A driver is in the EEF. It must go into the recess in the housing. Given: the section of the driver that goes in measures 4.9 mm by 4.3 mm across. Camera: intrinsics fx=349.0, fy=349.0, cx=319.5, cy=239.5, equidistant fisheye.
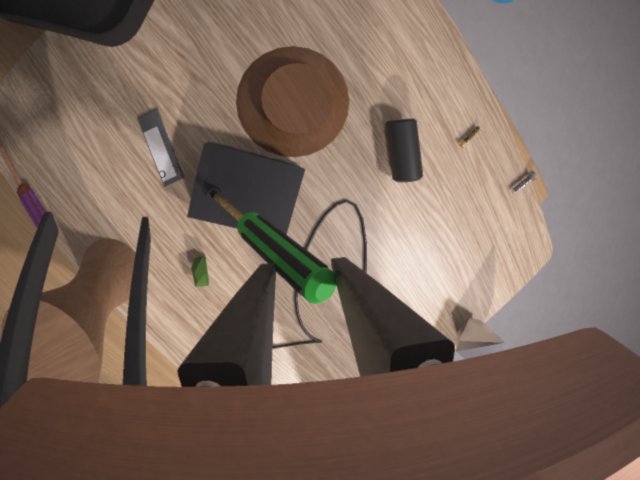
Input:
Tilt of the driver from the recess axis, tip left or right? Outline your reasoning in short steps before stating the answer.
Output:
Tip at (217, 196)
50 mm back along its center line: (244, 220)
If it were straight, that would be at (211, 211)
The difference has a component of 32.3 px right
At about 1.78 px/mm, that's 32.3 / 1.78 = 18.1 mm
Its back end leans asin(18.1 / 50) = 21° that way, so its tip points left
So: left
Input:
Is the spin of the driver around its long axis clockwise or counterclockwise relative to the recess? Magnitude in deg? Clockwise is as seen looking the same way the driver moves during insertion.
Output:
Unclear from this view: probably between 5° counterclockwise and 39° counterclockwise. A closer look or another angle would help.
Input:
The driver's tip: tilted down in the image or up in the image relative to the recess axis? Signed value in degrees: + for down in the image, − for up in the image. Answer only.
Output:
-8
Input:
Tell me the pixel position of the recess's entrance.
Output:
(213, 194)
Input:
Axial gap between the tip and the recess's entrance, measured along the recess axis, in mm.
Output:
Hard to tell from nearly end-on: roughly 0 to 24 mm. A side view would help.
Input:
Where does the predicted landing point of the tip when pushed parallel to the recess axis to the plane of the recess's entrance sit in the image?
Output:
(217, 196)
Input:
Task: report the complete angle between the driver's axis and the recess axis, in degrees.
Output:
23
